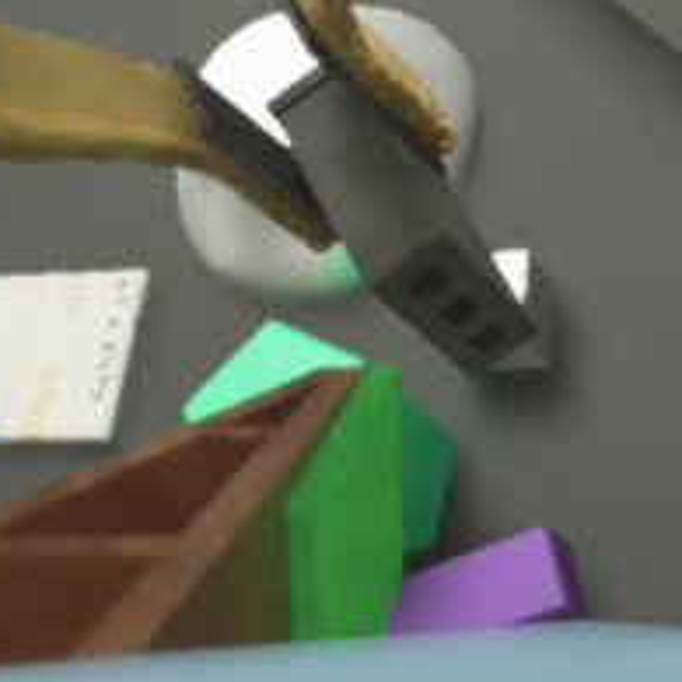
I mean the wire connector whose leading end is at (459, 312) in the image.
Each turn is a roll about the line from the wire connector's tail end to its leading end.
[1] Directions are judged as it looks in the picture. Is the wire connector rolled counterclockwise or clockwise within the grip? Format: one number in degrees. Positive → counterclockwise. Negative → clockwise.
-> -4
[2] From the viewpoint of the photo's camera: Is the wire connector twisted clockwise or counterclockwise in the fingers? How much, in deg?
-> 4 degrees clockwise
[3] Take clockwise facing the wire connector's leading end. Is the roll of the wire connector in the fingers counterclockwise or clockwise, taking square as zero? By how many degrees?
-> 4 degrees clockwise
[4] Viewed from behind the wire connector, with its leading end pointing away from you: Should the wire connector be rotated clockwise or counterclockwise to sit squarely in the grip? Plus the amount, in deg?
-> 4 degrees clockwise
